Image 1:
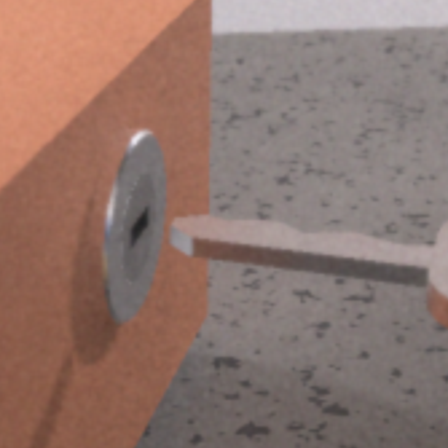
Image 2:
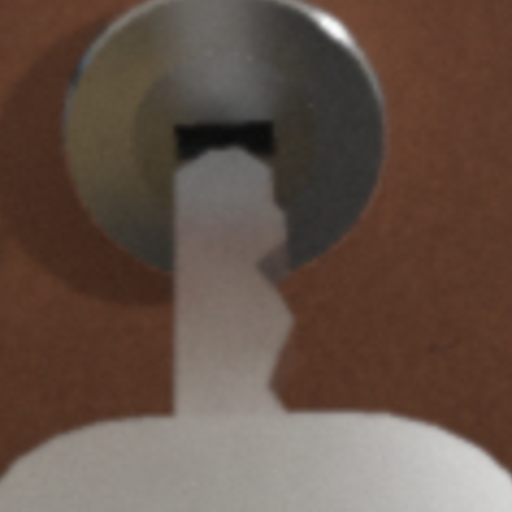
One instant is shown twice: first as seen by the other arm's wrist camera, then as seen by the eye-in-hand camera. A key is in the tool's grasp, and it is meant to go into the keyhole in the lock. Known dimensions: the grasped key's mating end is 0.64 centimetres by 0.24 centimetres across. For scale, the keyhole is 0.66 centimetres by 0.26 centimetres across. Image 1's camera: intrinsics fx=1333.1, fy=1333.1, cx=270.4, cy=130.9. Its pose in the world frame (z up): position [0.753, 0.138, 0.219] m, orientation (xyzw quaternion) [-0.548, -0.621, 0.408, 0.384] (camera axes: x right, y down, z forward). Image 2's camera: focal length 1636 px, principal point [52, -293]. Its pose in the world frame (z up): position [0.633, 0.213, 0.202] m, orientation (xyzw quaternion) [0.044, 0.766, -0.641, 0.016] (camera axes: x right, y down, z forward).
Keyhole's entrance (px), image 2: [224, 140]
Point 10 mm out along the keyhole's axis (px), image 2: [229, 213]
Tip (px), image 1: [173, 231]
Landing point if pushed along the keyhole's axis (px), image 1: [138, 226]
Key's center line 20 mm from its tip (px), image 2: [238, 340]
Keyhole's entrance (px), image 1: [138, 227]
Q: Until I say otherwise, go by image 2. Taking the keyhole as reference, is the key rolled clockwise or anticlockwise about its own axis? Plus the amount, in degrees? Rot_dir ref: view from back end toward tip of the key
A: 0°
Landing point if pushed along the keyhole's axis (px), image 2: [224, 139]
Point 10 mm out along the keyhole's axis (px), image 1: [225, 238]
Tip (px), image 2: [226, 166]
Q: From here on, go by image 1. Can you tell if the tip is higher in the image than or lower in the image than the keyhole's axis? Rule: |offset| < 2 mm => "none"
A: none
